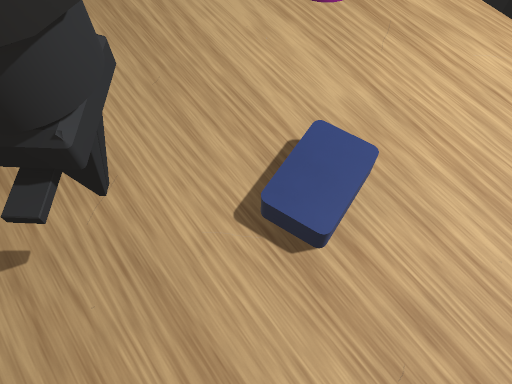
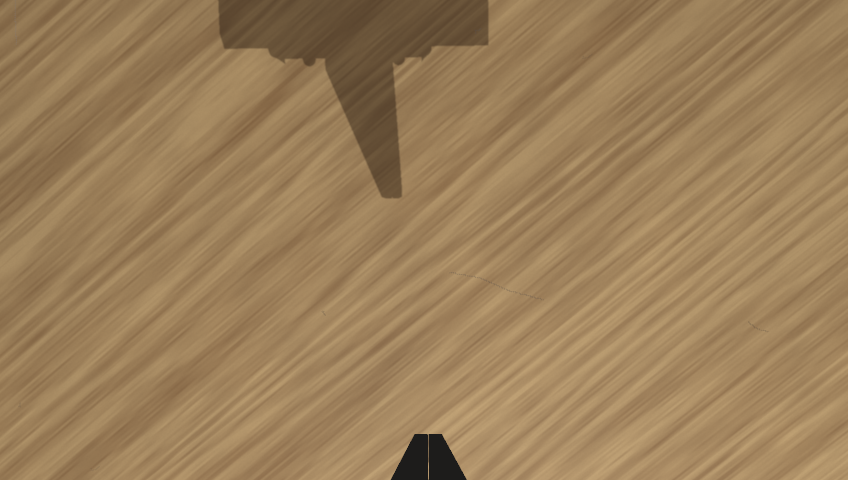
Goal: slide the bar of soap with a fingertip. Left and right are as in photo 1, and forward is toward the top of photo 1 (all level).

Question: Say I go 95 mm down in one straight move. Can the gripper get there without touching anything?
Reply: No
